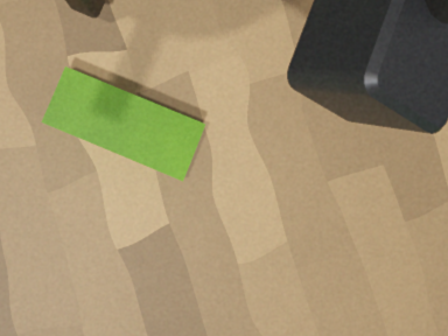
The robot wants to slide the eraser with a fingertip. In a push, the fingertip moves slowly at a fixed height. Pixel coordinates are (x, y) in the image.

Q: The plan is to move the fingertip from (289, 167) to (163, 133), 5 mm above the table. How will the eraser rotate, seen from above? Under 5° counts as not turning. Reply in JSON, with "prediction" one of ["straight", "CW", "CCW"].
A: {"prediction": "straight"}
